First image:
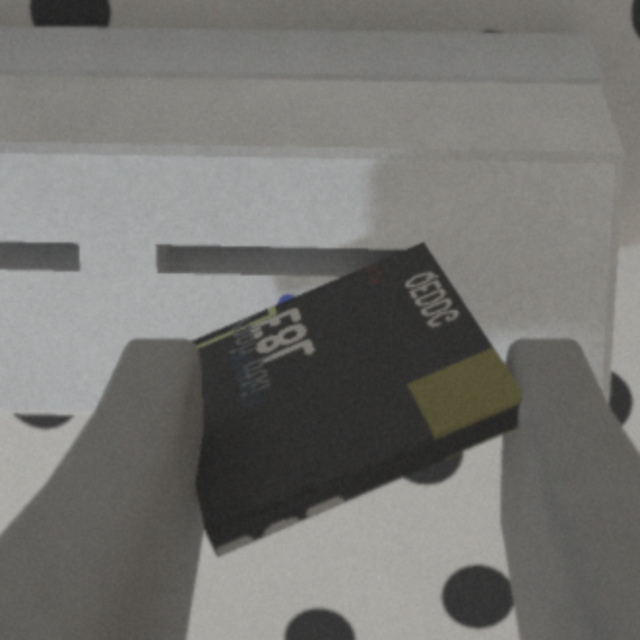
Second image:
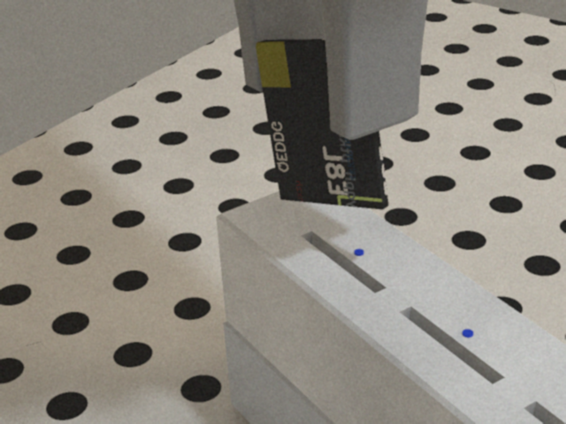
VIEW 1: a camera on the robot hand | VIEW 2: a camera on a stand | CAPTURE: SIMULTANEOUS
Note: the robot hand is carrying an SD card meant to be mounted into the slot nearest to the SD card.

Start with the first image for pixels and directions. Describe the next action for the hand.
Tilt the SD card's rear end 14° to the left, pivoting on its leading end. Roll it 21° clockwise, as seen from its rear end. Move the SD card 2.1 mm to the left and 0.8 mm further from the camera. Then slide it straight in.
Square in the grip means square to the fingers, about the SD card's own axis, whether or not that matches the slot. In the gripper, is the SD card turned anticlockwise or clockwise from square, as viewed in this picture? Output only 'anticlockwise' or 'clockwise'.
anticlockwise
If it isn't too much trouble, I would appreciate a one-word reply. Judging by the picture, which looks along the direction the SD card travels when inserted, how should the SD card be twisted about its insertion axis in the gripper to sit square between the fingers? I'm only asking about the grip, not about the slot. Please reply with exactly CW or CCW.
CW
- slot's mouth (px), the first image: (287, 261)
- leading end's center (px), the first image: (299, 305)
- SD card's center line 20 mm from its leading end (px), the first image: (340, 404)
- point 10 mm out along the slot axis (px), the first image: (276, 297)
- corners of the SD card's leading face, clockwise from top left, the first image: (166, 350), (423, 240), (431, 261), (175, 370)
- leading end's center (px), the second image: (333, 203)
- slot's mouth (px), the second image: (342, 260)
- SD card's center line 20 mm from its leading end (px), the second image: (318, 103)
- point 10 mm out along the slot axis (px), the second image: (340, 218)
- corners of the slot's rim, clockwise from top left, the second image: (300, 235), (311, 230), (386, 287), (374, 293)
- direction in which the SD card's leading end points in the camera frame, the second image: [0.15, 0.93, 0.32]
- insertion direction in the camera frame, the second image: [0.05, 0.85, 0.53]
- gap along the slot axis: 12.4 mm
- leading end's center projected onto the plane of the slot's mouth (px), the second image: (334, 256)
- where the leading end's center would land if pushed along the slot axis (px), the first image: (311, 260)
